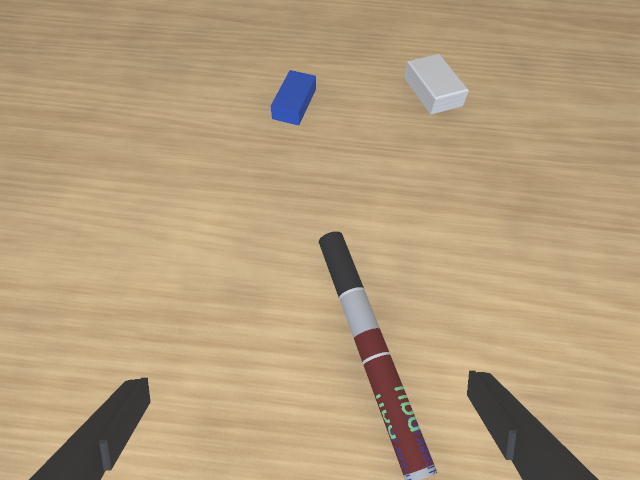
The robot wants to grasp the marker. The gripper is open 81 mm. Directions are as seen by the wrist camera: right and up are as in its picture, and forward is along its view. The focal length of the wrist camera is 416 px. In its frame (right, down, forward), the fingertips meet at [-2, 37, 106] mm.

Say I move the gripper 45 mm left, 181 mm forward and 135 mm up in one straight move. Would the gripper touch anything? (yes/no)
no
